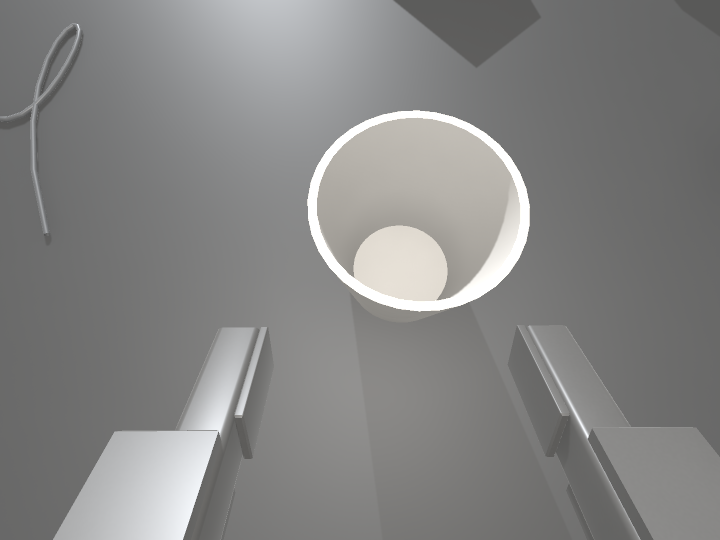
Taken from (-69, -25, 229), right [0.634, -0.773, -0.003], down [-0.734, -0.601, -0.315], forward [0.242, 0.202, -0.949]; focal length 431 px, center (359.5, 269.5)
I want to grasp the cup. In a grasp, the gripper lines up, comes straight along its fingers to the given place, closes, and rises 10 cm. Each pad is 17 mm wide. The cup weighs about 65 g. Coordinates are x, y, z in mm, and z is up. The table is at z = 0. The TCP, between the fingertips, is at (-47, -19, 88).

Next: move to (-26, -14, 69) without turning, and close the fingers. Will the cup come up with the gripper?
No
